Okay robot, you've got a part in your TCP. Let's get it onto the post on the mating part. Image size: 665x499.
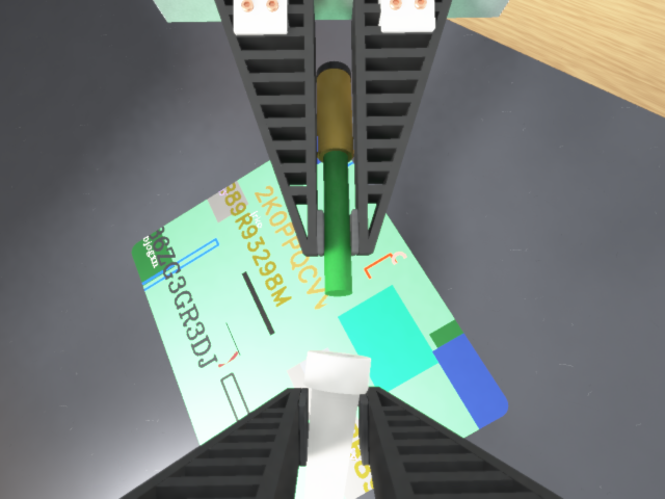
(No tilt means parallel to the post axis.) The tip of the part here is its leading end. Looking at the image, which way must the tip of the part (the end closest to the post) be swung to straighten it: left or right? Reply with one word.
left

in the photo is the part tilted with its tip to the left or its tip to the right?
right

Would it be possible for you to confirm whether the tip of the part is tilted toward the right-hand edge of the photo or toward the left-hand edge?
It is tilted toward the right-hand edge.

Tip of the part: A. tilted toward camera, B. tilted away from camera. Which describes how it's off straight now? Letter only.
A
